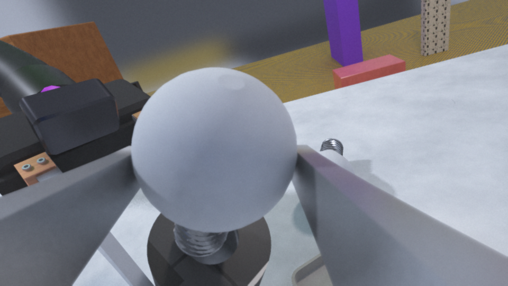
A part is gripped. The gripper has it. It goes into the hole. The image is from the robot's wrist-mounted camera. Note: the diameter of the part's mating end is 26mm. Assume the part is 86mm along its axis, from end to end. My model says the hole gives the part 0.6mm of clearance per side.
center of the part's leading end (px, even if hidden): (200, 233)
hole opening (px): (212, 237)
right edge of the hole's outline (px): (238, 236)
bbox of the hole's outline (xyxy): [184, 214, 238, 264]
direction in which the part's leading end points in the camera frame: [-0.23, 0.72, 0.66]
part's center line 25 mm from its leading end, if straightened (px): (200, 204)
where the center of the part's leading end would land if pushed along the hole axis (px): (200, 237)
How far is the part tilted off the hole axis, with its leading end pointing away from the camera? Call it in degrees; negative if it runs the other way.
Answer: 0
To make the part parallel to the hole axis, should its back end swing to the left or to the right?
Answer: left
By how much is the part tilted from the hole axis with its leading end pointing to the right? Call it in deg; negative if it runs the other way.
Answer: -6
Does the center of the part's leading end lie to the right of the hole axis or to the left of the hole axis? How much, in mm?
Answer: left, 6 mm
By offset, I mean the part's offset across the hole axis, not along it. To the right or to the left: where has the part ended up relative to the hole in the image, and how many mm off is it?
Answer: To the left, 6 mm
